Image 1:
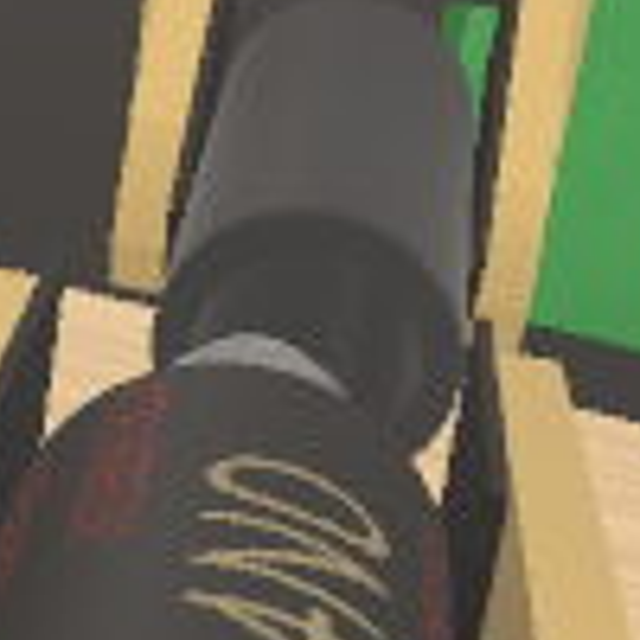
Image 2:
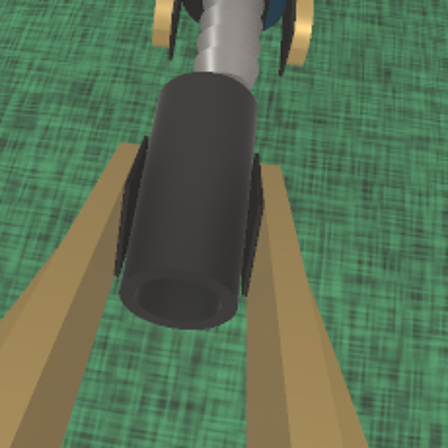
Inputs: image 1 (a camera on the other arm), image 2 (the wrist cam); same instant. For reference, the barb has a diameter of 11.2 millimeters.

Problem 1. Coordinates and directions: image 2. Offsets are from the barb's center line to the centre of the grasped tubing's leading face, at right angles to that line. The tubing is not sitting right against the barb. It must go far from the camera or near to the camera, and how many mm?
Far from the camera, by 2 mm.
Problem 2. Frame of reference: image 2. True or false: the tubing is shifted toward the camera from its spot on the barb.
True
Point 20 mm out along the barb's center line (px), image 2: [211, 191]
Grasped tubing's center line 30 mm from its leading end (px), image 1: [341, 150]
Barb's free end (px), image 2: [223, 88]
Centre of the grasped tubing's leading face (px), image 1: [306, 356]
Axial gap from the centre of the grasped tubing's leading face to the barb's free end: 6 mm
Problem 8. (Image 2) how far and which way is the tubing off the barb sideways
2 mm left
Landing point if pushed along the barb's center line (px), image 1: [302, 390]
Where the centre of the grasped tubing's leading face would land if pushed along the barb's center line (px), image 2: [211, 79]
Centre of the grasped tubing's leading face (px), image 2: [207, 106]
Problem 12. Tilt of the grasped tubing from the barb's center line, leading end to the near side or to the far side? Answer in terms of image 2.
Far side
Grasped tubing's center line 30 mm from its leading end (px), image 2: [184, 262]
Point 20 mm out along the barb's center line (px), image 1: [268, 306]
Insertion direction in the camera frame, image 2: [0.11, -0.86, 0.50]
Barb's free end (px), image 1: [249, 421]
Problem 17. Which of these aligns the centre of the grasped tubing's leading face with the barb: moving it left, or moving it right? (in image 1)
Left
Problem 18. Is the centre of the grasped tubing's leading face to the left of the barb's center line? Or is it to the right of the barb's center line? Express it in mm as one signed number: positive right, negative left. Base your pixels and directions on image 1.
+2
